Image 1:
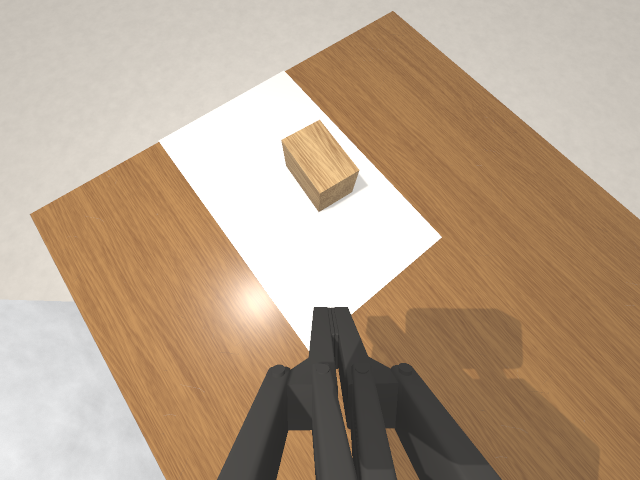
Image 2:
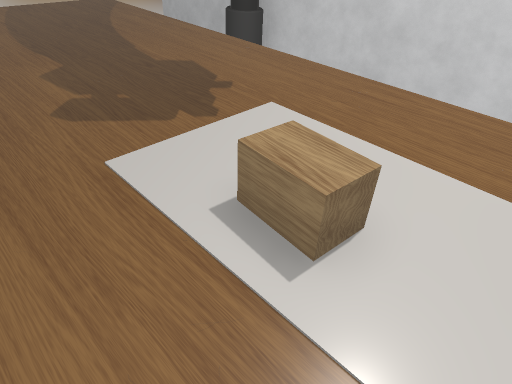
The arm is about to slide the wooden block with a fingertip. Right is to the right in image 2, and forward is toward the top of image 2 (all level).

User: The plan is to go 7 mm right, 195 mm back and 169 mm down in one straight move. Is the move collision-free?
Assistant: No.
